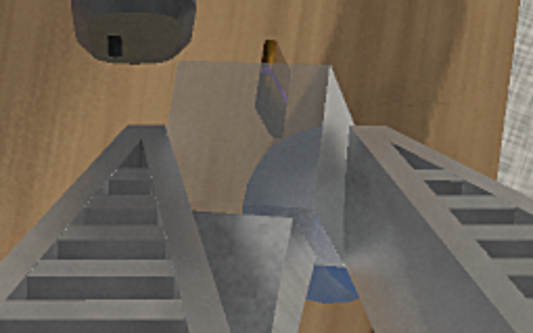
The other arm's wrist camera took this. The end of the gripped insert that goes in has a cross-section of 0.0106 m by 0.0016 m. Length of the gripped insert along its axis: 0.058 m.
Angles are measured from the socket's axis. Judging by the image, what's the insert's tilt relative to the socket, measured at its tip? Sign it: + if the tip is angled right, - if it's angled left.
9°
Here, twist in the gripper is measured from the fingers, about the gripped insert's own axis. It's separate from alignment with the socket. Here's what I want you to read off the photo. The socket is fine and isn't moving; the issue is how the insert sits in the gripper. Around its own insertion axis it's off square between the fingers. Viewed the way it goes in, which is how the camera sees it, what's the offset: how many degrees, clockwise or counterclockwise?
22 degrees counterclockwise
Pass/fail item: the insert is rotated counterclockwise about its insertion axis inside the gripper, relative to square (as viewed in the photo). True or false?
True
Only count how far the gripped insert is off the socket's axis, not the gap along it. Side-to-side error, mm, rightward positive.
20.9 mm
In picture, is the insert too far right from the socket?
Yes
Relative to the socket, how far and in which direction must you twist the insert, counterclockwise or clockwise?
Twist it 19° clockwise.
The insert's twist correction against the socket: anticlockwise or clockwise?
The twist correction is clockwise.
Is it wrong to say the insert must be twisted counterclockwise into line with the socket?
Yes
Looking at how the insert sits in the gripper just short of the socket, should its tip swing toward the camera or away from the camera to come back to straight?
Its tip should swing 9° toward the camera.
